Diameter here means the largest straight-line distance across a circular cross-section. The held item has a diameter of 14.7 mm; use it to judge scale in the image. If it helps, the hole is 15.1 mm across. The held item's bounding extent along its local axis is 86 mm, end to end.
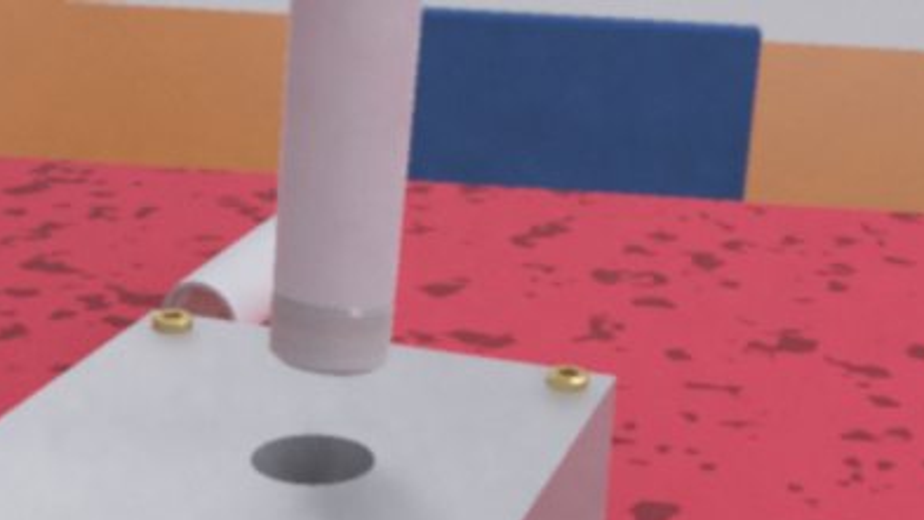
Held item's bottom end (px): [328, 359]
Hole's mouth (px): [313, 459]
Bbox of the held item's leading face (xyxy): [276, 343, 379, 376]
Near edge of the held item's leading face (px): [328, 375]
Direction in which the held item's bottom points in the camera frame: [-0.12, 0.88, 0.45]
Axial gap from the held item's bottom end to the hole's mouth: 10 mm
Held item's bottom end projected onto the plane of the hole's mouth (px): [329, 433]
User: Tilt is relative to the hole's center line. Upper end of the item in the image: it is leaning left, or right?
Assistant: right
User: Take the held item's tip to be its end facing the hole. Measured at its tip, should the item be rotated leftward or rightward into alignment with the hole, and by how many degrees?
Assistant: Rightward, 5°
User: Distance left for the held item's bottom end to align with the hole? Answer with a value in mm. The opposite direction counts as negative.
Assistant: 2
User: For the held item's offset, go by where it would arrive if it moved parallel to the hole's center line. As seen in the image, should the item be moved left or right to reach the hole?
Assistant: Left
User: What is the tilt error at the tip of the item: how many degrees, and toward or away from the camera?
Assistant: 3° toward the camera
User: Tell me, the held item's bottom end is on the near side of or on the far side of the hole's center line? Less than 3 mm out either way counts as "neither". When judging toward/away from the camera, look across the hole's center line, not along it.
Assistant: Far side
